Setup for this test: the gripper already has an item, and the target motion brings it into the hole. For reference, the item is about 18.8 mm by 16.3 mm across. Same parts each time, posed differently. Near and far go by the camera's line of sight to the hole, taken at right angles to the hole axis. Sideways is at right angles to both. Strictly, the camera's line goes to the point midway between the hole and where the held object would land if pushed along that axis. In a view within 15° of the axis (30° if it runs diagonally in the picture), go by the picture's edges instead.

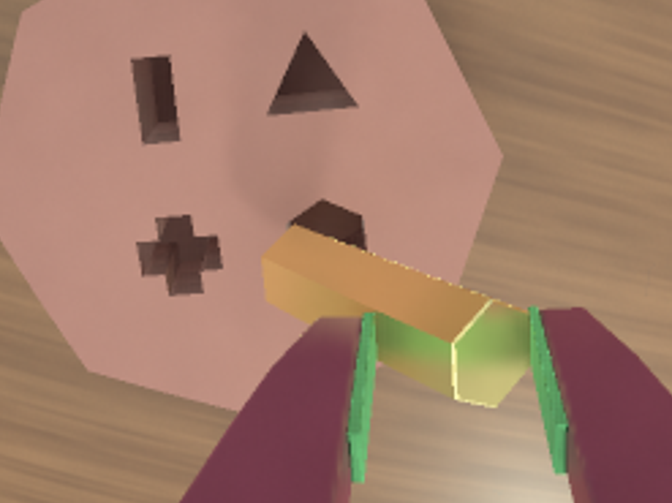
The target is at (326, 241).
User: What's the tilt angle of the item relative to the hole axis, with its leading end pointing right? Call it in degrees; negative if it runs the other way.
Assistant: -32
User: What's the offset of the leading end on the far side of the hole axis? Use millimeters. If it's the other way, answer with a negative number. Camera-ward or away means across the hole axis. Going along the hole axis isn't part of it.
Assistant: 1.3
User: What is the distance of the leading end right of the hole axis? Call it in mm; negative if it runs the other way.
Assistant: -6.2
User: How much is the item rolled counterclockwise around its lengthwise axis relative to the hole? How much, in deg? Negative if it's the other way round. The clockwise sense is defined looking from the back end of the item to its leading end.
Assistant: -2
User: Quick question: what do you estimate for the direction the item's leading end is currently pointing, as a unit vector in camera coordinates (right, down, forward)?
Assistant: [-0.68, -0.11, 0.73]

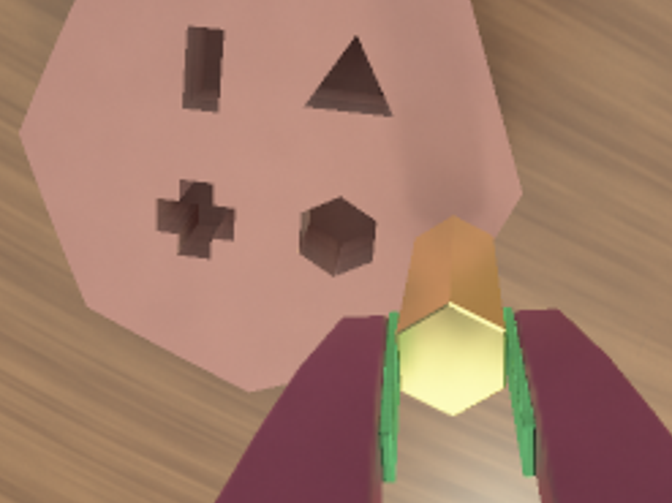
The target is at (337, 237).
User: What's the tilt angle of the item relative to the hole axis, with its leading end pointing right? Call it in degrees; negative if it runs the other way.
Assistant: 3
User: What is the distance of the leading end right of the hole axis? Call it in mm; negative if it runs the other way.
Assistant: 25.6
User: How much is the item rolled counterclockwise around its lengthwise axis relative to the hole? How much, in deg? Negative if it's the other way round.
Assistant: 9
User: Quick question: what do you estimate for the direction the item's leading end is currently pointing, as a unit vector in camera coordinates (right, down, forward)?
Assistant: [-0.03, -0.12, 0.99]

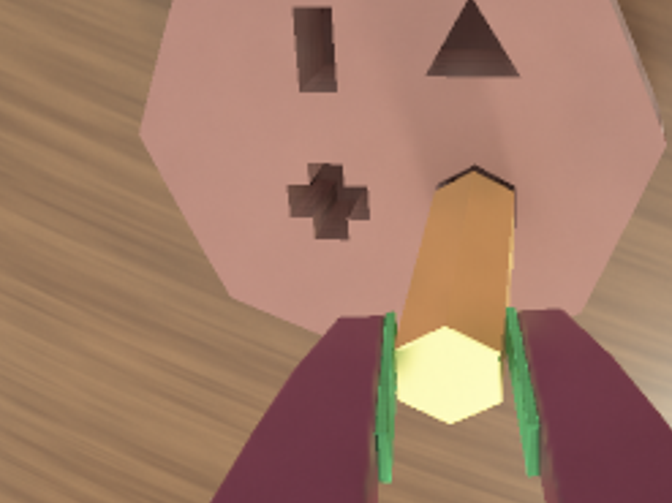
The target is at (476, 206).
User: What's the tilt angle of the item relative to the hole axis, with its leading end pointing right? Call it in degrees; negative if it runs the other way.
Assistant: -2
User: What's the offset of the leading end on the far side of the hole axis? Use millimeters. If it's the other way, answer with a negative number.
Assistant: -0.1
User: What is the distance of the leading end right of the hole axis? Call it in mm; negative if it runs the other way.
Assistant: 0.0
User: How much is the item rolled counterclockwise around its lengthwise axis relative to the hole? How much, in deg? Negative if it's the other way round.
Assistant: 0
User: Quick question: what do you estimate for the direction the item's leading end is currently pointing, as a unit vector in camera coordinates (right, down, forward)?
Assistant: [0.06, -0.35, 0.94]

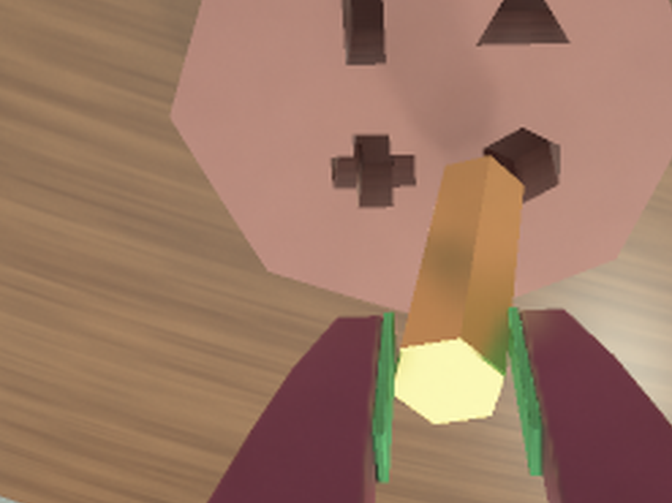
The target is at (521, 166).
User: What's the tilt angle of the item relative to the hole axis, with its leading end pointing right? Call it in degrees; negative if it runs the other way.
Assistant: 8
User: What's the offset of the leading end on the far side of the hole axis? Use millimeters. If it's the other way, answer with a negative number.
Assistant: -1.7
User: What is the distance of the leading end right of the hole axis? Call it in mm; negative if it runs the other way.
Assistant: -9.6
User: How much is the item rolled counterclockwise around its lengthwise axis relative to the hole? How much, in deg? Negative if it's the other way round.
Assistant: -14
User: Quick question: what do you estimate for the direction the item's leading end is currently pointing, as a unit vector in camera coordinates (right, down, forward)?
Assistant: [0.08, -0.44, 0.90]

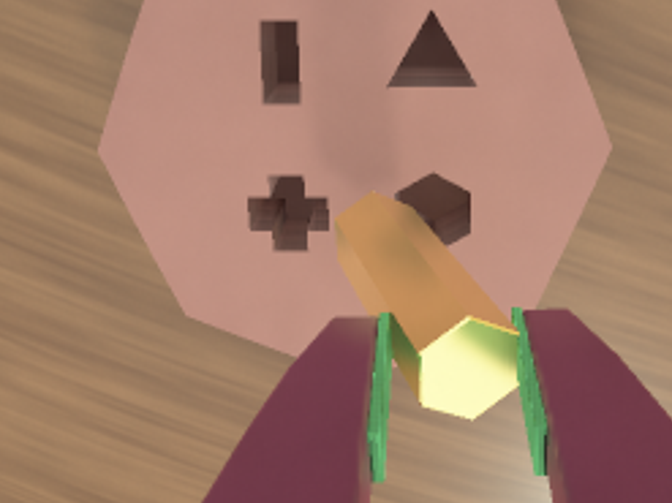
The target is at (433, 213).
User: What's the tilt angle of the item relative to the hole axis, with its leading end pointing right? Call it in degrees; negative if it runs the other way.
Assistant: -18
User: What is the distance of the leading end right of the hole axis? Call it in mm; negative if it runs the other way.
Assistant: -12.2
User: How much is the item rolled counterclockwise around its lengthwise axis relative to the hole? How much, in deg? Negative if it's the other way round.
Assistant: 2
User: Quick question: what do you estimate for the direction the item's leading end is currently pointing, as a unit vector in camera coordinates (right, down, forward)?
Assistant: [-0.36, -0.25, 0.90]

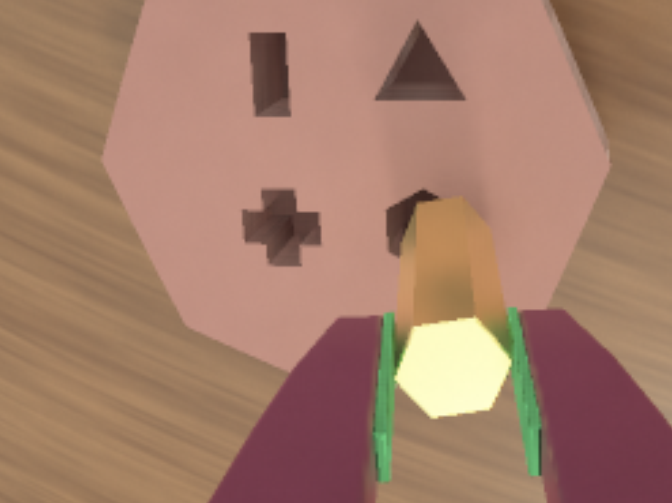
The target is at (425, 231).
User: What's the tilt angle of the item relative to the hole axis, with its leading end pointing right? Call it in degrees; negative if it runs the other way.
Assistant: -8
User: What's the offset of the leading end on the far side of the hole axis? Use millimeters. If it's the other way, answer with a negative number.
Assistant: -2.2
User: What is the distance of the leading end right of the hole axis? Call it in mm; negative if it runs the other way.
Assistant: 4.4
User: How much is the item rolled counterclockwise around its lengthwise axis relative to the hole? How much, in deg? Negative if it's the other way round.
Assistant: -23
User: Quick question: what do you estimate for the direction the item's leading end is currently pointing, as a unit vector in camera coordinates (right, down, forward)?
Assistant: [-0.06, -0.23, 0.97]

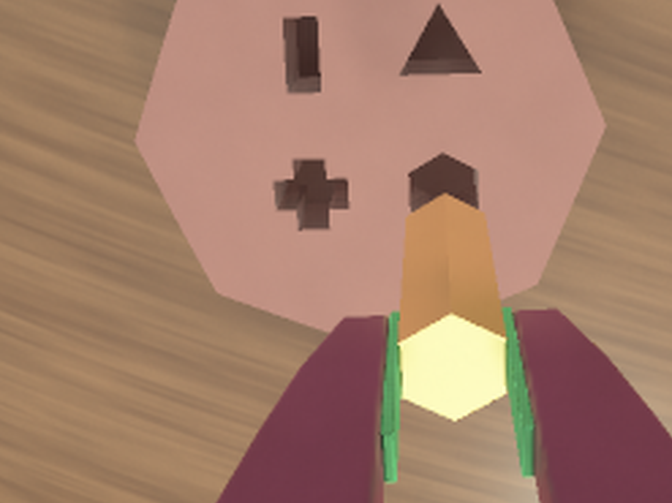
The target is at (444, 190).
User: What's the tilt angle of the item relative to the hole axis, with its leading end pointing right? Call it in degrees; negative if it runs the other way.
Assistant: 0
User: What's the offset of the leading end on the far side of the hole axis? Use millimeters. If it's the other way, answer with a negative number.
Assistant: 0.0
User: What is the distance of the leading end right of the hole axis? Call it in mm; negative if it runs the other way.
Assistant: 0.0
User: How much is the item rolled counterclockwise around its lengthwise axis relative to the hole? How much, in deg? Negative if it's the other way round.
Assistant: 0
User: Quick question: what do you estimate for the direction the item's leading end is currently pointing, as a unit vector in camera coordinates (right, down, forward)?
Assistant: [-0.06, -0.23, 0.97]

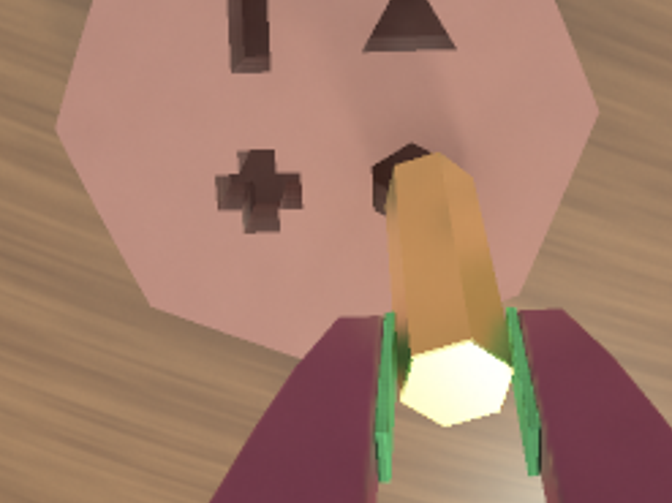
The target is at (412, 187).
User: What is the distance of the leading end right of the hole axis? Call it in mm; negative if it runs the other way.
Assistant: 3.1
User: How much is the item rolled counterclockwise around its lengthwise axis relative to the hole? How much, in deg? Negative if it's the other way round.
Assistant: -13
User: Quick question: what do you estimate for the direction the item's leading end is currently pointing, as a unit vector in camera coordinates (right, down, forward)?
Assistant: [-0.13, -0.45, 0.88]
